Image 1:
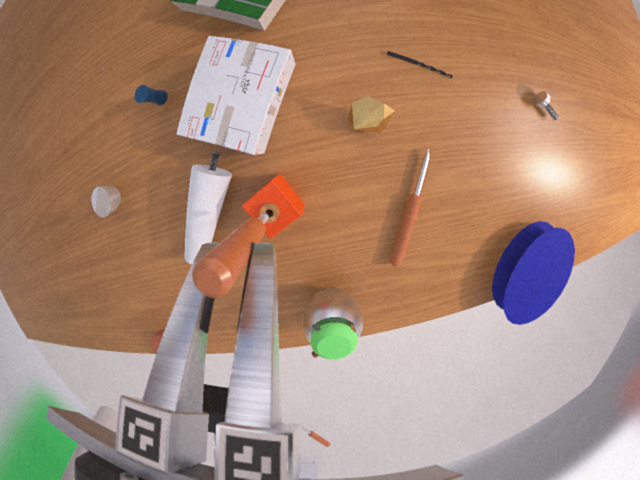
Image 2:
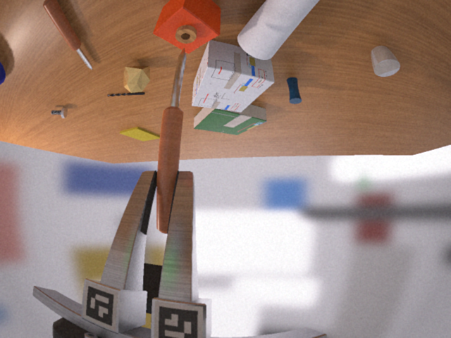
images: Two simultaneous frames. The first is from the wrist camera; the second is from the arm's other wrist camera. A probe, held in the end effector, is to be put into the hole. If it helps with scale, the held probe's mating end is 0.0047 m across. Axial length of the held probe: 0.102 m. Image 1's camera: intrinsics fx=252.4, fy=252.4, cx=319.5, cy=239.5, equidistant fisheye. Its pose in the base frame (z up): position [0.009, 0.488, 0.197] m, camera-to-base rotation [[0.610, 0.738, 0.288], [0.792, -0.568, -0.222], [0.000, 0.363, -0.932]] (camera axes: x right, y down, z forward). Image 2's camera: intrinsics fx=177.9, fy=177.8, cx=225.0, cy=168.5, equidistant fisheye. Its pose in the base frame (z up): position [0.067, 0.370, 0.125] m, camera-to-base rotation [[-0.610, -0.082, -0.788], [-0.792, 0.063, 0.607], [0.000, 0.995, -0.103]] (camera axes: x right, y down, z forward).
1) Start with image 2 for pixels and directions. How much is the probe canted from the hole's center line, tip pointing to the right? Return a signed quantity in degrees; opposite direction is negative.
2
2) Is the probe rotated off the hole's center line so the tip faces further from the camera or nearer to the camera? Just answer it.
nearer
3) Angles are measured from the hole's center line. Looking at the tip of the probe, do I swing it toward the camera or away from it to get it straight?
Away
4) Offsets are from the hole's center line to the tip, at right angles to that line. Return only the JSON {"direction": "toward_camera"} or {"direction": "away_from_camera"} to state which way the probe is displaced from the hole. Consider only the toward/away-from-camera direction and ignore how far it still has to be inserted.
{"direction": "away_from_camera"}
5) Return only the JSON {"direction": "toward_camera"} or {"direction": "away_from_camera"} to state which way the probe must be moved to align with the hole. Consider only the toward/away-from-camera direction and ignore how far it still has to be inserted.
{"direction": "toward_camera"}
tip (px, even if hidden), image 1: (266, 215)
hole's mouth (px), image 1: (269, 213)
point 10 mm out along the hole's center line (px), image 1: (266, 217)
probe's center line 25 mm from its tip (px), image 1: (259, 222)
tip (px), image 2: (184, 48)
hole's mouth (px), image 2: (185, 36)
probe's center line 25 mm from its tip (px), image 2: (177, 85)
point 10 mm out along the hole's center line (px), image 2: (183, 47)
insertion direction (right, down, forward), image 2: [0.00, -0.99, 0.10]
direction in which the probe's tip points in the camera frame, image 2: [0.07, -1.00, -0.02]
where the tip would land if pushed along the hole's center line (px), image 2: (186, 37)
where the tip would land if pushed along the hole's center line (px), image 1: (269, 211)
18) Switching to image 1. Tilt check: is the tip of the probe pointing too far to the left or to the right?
left
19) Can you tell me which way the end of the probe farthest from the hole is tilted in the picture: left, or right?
Right
